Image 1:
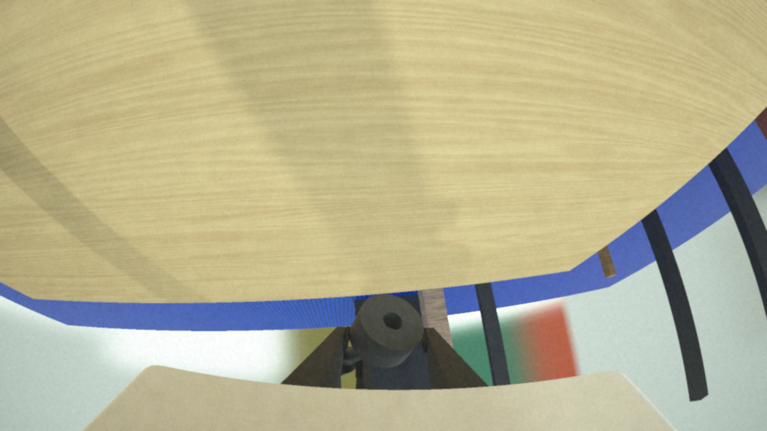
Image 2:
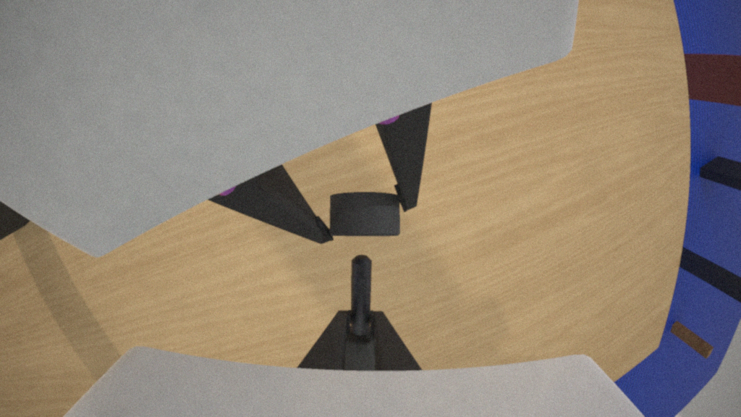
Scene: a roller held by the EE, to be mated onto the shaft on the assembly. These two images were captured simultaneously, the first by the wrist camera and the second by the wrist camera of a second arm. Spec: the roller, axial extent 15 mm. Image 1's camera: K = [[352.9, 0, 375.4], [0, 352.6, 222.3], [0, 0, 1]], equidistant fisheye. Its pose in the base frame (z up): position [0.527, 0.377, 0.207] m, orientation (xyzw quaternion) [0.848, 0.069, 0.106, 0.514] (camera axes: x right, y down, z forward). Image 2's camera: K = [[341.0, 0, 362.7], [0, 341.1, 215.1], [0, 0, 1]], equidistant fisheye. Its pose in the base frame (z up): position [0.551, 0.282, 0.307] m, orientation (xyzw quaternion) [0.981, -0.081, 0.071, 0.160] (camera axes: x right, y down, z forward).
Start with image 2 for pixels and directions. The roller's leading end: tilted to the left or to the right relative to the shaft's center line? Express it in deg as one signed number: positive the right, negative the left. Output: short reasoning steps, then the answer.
Leading end at (364, 236)
10 mm back along its center line: (364, 209)
If it were straight, that would be at (365, 210)
The difference has a component of 0.5 px to the left
At about 2.65 px/mm, that's 0.5 / 2.65 = 0.2 mm
Its rear end leans asin(0.2 / 10) = 1° that way, so its leading end points to the right
=> 1
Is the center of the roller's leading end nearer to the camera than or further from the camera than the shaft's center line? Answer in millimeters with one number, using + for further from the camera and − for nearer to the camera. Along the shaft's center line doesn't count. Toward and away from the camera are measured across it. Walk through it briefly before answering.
Image 2: leading end at (364, 236), shaft at (361, 256)
Image 1: leading end at (379, 340), shaft at (369, 345)
Let g be the gap along the axis, d the offset away from image 2's camera, and s the offset to the right in image 2
s ≈ 1.0 mm
In image 2 it looks 7.9 mm out along the axis: 0.93 g + 0.37 d = 7.9
In image 1 it looks 0.0 mm across the axis (down is positive): -0.83 d + 0.55 s = 0.0
Solving: g = 8.2 mm, d = 0.7 mm
=> 0.7
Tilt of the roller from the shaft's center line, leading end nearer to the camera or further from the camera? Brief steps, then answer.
If it were straight, the roller would be seen about 72° from end-on
It's seen about 90° from end-on
Its rear end leans 90 - 72 = 18° further from the camera, so its leading end points nearer to the camera
=> nearer
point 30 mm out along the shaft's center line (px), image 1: (399, 329)
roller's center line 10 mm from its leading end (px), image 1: (388, 328)
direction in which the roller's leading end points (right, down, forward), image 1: [-0.35, 0.74, 0.57]
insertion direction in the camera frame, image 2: [-0.02, 0.97, 0.25]
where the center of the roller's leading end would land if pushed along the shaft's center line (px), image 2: (364, 256)
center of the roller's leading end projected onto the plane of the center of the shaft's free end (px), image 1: (371, 344)
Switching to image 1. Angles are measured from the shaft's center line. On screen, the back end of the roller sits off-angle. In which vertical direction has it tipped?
Up
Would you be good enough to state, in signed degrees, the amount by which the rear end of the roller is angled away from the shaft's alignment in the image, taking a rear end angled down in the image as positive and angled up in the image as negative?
-16°
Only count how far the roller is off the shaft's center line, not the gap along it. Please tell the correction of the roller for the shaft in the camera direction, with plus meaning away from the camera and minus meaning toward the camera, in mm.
-1.3 mm
